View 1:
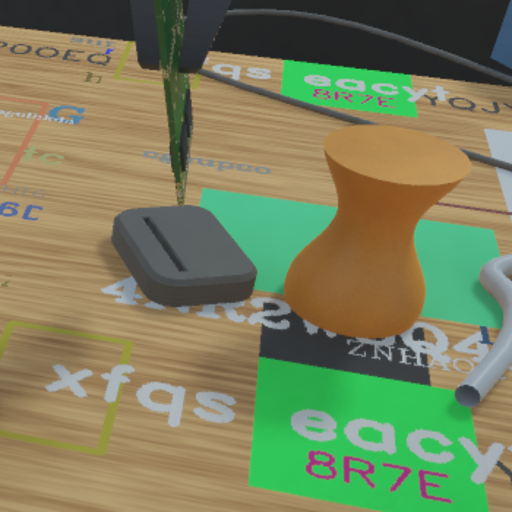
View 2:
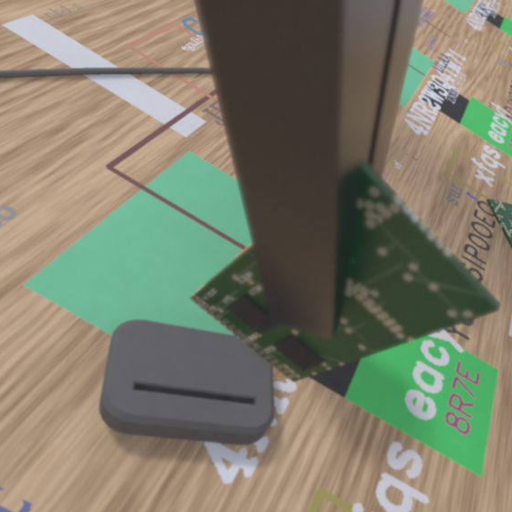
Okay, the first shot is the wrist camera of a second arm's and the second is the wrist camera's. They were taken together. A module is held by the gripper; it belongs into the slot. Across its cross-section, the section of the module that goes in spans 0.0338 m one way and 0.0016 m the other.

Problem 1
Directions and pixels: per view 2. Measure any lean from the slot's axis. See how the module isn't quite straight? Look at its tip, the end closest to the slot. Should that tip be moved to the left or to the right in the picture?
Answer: Right

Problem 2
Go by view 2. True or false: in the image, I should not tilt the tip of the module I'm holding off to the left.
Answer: True

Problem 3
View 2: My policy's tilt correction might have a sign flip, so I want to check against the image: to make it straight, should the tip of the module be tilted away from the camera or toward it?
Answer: The tip should be tilted toward the camera.

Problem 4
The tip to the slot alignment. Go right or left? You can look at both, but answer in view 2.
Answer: left

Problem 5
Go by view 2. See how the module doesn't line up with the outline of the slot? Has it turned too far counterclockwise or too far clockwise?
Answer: clockwise

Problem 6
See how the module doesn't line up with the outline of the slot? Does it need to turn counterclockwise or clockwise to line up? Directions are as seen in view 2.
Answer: counterclockwise

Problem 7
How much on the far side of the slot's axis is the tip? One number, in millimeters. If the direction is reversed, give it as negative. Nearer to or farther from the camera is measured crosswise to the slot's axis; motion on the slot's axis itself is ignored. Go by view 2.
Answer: 1.9

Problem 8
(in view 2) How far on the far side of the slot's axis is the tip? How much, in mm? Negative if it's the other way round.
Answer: 1.9
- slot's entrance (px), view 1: (163, 242)
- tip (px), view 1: (186, 165)
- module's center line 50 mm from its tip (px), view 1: (170, 13)
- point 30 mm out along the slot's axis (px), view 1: (179, 151)
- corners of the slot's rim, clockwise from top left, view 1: (142, 217), (148, 216), (186, 270), (180, 270)
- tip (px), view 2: (244, 340)
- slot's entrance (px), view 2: (197, 393)
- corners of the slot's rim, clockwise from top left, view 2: (134, 382), (255, 398), (255, 404), (134, 388)
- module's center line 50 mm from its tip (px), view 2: (368, 272)
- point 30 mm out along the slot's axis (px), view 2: (224, 332)
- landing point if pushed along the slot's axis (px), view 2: (217, 395)
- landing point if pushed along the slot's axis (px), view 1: (170, 251)

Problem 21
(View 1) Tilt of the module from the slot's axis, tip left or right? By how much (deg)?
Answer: right, 12°

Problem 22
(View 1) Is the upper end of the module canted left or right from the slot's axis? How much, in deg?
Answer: left, 12°
